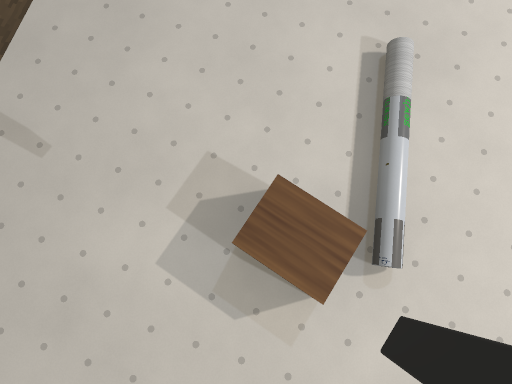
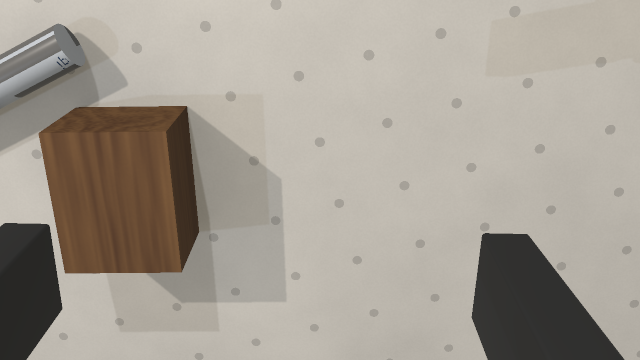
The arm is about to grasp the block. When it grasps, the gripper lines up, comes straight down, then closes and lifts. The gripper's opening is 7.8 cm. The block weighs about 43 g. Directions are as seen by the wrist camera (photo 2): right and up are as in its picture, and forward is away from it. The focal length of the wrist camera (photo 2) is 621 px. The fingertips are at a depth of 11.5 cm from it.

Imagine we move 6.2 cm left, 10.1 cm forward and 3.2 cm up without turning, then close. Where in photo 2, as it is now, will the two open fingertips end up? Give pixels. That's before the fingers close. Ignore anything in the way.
(2, 134) and (226, 139)

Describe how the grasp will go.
It's held firmly, and lifts cleanly.

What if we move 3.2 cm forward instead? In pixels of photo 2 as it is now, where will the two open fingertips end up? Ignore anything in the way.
(114, 249) and (442, 256)

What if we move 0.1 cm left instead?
(49, 268) and (469, 277)

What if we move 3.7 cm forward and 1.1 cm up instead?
(119, 203) and (438, 209)

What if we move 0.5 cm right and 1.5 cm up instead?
(84, 185) and (504, 194)

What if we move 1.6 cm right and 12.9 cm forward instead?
(234, 221) and (433, 226)

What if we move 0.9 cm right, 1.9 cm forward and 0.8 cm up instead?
(135, 219) and (495, 226)
